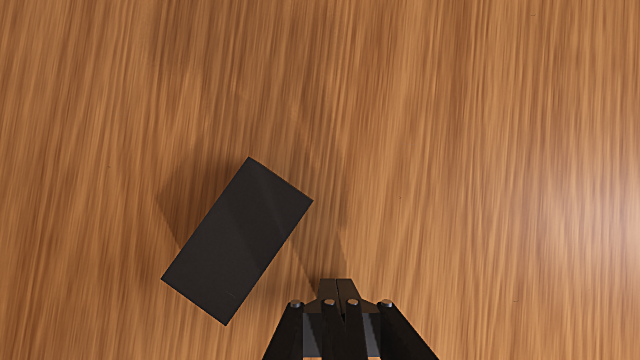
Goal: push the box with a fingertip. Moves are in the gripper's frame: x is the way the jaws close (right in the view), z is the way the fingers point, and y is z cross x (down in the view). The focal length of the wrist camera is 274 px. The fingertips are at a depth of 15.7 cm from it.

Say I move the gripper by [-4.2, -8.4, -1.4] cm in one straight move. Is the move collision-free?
No.

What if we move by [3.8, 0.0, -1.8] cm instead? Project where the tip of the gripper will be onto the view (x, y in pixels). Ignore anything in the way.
[412, 309]
